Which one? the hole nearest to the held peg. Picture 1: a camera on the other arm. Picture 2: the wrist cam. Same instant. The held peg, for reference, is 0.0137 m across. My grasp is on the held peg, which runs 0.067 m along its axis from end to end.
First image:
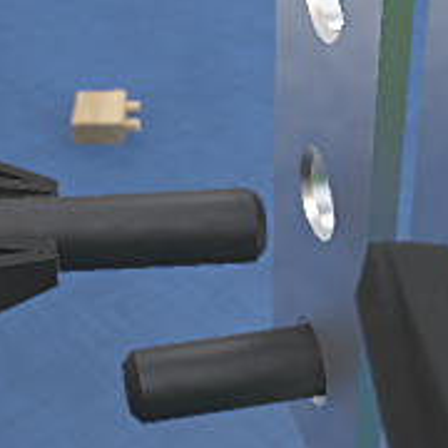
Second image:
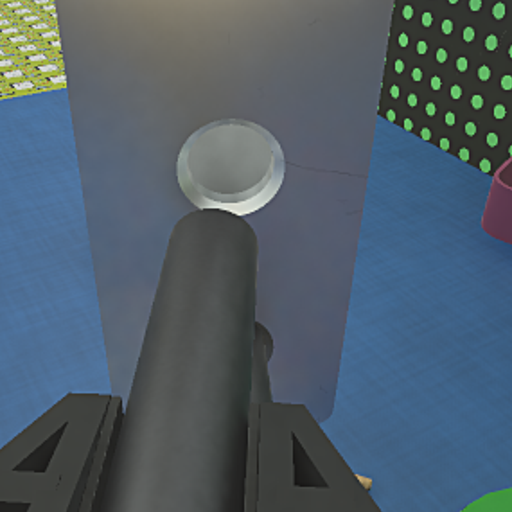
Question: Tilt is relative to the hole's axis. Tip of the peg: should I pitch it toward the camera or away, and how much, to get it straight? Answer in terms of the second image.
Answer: Toward, 2°
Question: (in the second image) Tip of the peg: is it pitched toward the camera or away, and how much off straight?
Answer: Away, 2°
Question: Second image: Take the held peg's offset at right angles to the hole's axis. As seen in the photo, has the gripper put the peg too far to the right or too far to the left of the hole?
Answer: It has put it too far to the left.
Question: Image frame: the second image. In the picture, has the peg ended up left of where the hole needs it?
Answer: Yes
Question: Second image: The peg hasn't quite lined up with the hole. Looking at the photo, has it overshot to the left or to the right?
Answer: It has overshot to the left.
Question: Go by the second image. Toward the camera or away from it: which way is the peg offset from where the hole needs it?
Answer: Away
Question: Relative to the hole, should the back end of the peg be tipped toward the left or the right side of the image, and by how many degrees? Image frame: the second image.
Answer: Toward the right side, 7 degrees
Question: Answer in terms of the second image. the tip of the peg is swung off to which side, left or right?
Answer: right
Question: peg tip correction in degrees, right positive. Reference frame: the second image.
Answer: -7
